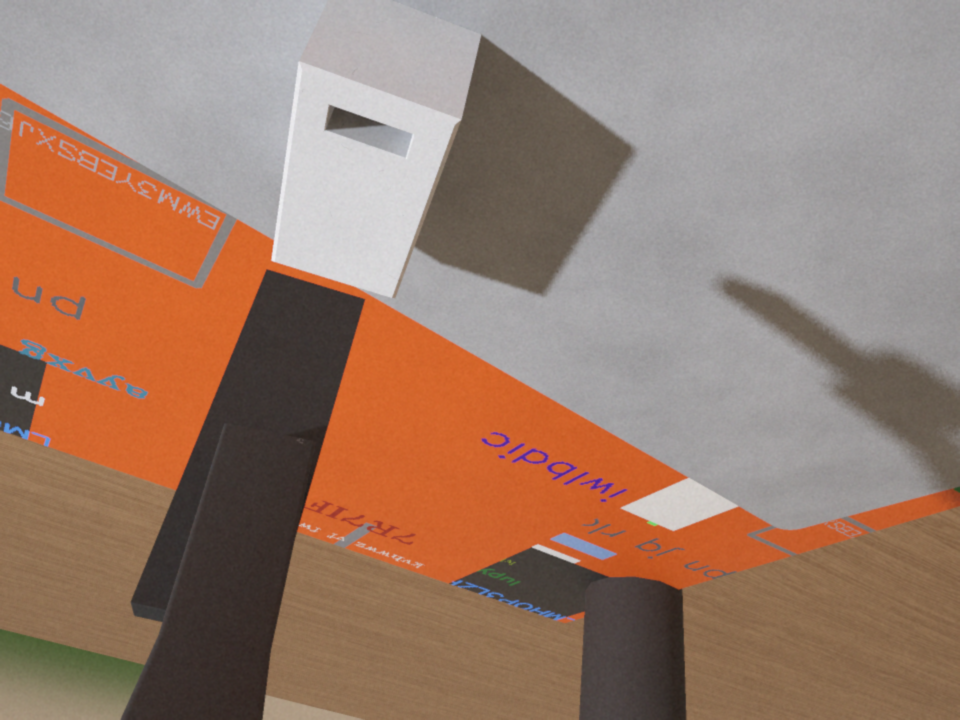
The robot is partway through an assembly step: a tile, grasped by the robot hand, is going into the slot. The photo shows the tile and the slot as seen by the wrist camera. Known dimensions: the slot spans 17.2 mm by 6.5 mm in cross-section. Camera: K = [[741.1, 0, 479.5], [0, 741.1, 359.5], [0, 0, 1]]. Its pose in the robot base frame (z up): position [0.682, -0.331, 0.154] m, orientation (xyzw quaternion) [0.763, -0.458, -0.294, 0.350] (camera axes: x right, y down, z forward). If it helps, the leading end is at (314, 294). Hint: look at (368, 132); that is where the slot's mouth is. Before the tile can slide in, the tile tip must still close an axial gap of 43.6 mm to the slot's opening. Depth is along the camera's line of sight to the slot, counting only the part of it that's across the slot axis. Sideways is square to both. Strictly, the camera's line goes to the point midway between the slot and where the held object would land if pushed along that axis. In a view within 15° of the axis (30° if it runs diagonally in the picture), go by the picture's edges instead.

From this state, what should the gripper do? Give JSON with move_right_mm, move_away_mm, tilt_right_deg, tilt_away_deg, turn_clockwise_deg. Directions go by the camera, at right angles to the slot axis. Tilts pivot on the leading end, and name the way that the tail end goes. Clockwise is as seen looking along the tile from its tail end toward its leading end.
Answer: {"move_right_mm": -0.2, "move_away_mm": 0.0, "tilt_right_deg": 0, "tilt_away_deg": 0, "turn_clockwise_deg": 0}
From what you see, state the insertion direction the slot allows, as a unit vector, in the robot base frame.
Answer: [0.00, 0.00, -1.00]
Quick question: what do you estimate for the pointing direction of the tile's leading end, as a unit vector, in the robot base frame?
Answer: [0.00, 0.00, -1.00]
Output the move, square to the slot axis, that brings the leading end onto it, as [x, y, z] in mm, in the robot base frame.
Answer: [-0.1, 0.2, 0.0]
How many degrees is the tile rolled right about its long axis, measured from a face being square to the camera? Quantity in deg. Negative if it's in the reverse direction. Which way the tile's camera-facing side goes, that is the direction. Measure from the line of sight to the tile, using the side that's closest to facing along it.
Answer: -4.3
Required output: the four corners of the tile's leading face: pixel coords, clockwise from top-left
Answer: (266, 268), (365, 298), (359, 318), (264, 290)
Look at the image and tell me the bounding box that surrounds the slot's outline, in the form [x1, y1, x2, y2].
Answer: [325, 105, 413, 158]
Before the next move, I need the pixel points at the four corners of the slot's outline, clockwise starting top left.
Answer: (329, 105), (413, 134), (405, 158), (325, 130)
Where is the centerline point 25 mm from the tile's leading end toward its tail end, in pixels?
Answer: (270, 419)
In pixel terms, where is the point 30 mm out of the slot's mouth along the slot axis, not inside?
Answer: (332, 236)
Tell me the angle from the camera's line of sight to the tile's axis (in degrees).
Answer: 52.7 degrees
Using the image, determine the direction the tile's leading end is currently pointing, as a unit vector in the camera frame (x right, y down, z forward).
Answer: [0.13, -0.80, 0.58]
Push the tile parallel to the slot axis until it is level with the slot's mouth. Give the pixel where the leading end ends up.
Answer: (369, 133)
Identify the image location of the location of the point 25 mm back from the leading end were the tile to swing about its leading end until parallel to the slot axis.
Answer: (271, 419)
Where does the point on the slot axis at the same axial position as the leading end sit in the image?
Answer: (313, 293)
